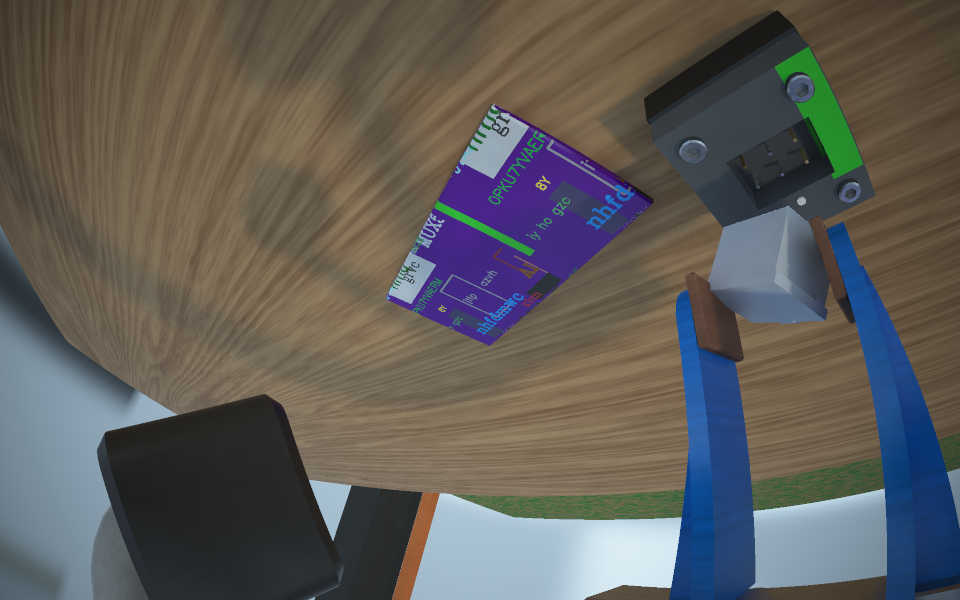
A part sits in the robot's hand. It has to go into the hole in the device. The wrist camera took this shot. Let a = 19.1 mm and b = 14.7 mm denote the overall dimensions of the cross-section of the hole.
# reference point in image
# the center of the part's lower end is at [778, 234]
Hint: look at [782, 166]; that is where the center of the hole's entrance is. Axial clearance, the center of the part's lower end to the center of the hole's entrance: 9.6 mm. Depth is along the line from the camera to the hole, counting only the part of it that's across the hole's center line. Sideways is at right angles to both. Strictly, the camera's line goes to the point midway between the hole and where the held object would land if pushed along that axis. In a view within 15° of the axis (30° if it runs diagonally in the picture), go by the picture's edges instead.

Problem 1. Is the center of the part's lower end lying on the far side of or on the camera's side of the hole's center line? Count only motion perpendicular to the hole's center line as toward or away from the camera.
Far side
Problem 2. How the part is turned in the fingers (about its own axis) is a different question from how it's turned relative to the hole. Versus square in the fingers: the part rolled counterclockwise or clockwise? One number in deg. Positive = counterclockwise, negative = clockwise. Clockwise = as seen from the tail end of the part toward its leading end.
22
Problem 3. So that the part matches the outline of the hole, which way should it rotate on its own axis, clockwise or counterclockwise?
Clockwise
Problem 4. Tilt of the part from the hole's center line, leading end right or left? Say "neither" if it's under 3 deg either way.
Right
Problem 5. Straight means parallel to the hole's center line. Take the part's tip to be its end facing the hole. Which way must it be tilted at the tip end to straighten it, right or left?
left
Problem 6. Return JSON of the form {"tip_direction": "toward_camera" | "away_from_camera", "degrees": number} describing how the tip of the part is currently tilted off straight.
{"tip_direction": "toward_camera", "degrees": 11}
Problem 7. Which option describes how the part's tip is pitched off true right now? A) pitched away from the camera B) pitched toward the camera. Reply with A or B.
B
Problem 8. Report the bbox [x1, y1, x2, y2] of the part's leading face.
[723, 204, 836, 258]
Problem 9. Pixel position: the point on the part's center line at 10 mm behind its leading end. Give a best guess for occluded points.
[767, 281]
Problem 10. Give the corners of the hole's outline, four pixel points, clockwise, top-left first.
[725, 162], [808, 116], [835, 171], [758, 210]
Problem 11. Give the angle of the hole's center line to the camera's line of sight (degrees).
39
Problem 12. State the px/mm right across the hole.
4.7
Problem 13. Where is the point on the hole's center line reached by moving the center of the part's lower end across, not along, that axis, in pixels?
[795, 198]
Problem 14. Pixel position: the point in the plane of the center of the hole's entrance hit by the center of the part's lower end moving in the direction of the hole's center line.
[768, 202]
